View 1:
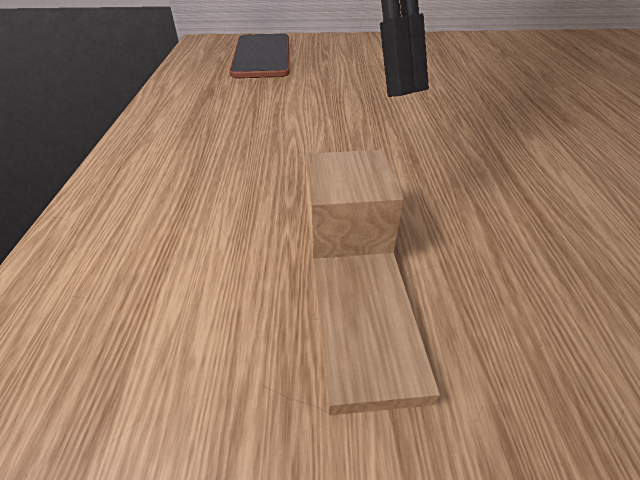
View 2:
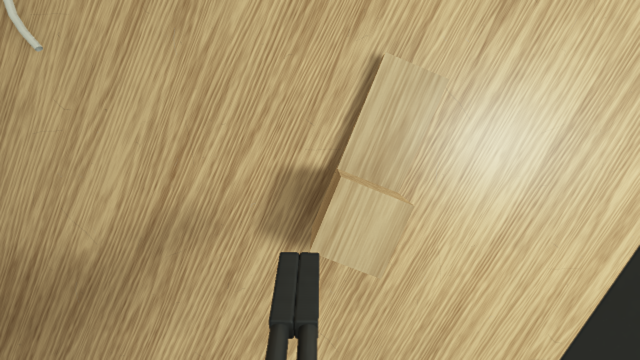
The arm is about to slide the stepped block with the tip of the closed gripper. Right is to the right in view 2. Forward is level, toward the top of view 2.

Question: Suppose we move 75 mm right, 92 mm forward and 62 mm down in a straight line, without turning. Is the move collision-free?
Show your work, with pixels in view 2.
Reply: Path of the gripper's tip: [299, 260] to [417, 89]
Height above the table: 93 mm to 31 mm
Nothing is in the way.
Answer: Yes
